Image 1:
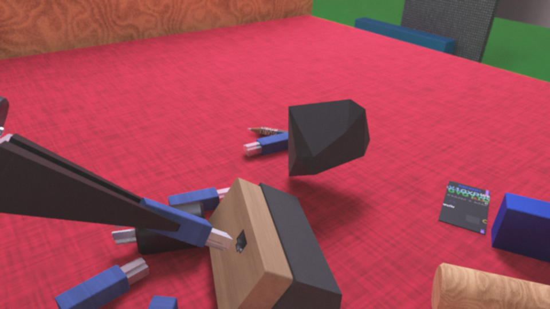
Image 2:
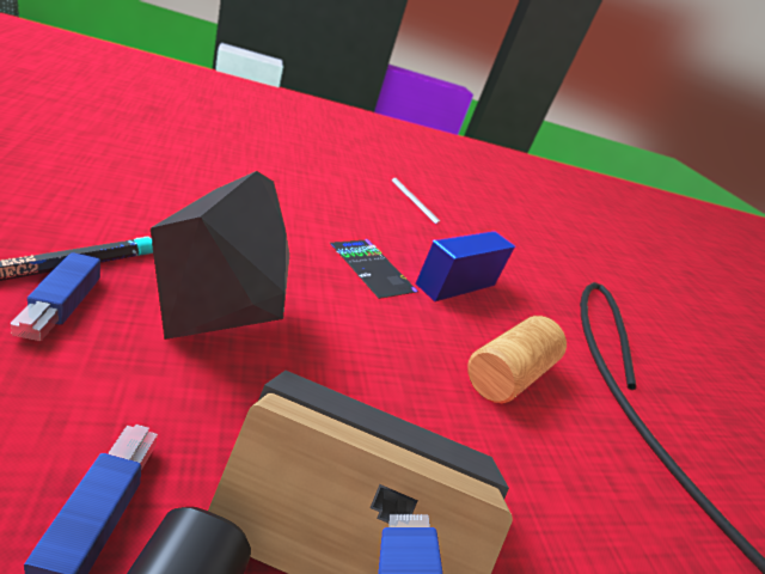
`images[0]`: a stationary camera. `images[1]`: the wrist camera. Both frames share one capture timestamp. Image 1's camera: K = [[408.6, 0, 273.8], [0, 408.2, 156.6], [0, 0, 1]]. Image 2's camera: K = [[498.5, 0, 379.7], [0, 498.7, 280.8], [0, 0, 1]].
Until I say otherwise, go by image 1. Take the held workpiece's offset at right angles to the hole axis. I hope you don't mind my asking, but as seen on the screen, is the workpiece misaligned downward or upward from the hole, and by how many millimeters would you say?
Downward, 3 mm

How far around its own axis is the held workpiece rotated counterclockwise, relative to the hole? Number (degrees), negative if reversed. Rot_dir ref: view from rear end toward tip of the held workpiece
24

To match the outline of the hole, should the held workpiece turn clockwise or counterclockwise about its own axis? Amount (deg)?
24° clockwise

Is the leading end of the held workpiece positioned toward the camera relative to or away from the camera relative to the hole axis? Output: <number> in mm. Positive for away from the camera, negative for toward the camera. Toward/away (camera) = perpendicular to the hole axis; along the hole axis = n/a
-4

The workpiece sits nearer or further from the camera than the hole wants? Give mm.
Nearer, 4 mm.
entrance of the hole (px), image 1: (241, 241)
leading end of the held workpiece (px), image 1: (227, 241)
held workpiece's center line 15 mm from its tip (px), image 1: (204, 233)
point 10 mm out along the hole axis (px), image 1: (227, 236)
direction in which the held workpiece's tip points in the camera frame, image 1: [0.81, 0.39, 0.44]
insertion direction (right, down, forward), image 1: [0.81, 0.37, 0.45]
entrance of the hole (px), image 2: (393, 504)
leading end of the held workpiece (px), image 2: (409, 525)
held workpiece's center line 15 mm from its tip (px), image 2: (409, 550)
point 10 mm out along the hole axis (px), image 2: (393, 518)
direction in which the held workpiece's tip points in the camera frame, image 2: [0.05, 0.04, 1.00]
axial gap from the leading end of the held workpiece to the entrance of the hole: 11 mm
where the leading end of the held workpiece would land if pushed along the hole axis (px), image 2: (408, 509)
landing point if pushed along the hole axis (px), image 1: (243, 246)
